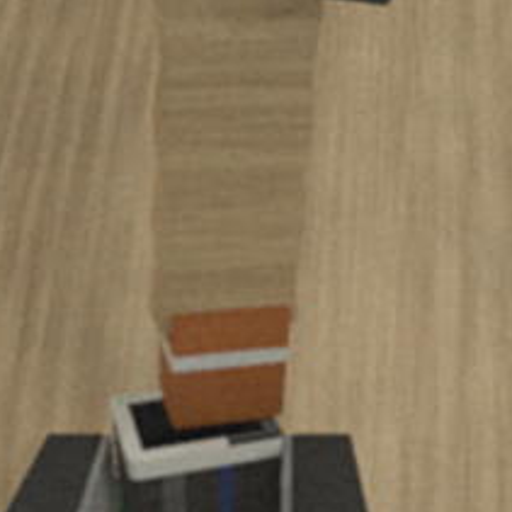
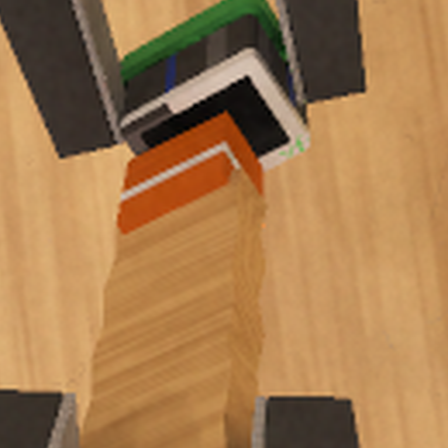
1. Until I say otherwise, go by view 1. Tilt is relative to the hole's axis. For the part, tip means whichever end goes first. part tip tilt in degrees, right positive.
-3

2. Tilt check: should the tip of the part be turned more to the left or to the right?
right

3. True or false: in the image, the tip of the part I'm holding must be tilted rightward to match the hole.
True

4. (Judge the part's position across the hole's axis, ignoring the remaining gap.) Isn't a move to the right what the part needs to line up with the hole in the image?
No

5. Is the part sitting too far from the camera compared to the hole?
Yes

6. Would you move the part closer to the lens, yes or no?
Yes
